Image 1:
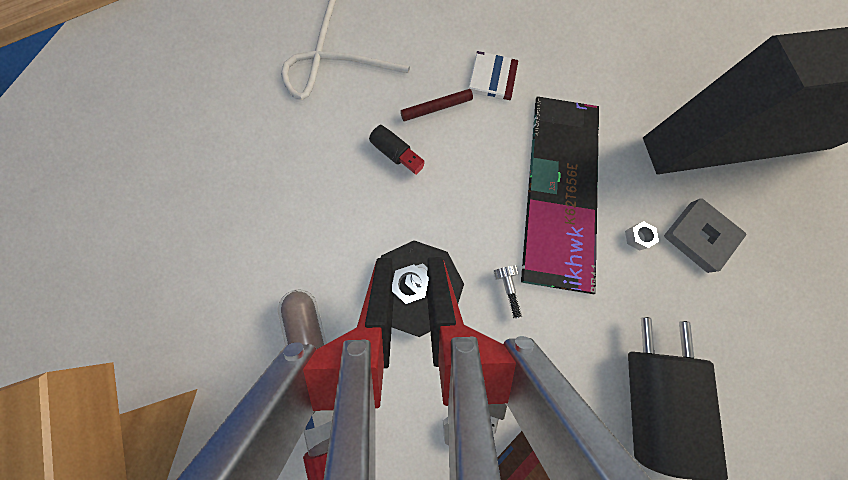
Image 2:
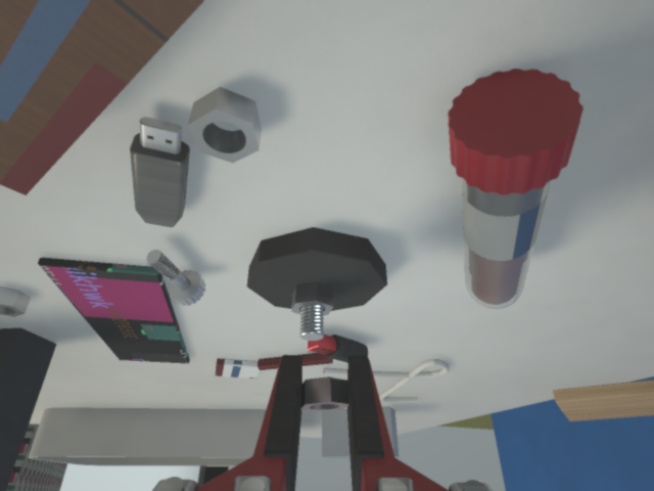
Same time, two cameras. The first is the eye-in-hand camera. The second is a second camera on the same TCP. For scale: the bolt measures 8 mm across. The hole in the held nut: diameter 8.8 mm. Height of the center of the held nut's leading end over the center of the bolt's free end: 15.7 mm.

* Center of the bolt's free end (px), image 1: [420, 275]
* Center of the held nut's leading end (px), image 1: [410, 285]
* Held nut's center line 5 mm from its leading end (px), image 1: [410, 284]
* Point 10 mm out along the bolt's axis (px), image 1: [420, 272]
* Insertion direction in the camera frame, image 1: [-0.03, 0.24, 0.97]
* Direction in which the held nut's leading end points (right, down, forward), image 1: [0.01, 0.25, 0.97]
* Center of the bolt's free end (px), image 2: [311, 337]
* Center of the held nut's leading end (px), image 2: [324, 382]
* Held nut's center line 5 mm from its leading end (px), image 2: [324, 400]
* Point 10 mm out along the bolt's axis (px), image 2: [311, 368]
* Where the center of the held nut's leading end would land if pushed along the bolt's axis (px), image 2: [324, 330]
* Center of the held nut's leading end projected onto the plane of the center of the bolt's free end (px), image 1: [411, 289]
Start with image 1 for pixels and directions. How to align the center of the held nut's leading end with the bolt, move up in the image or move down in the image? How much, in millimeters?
Up, 6 mm
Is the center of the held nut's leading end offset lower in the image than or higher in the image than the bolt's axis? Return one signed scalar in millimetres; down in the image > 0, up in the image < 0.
6
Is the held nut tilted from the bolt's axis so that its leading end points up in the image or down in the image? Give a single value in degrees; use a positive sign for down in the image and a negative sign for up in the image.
0
